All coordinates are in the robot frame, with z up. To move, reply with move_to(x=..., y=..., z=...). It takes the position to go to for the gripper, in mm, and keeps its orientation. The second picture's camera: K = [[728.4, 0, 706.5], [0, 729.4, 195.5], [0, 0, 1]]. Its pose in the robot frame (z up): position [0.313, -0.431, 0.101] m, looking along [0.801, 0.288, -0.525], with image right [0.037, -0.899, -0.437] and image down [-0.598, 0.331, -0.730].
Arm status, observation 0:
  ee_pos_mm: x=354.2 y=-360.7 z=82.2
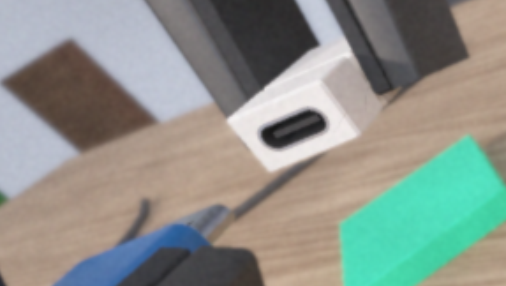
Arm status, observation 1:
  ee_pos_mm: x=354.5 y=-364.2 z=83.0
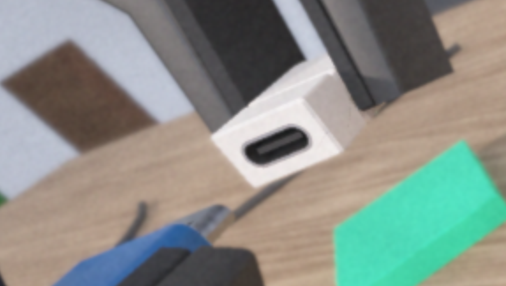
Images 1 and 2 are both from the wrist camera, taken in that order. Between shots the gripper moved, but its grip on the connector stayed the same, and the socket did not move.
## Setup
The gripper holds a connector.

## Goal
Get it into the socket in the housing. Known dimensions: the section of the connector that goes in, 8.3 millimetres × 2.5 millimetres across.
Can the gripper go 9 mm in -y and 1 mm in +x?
move_to(x=355.5, y=-373.2, z=83.0)
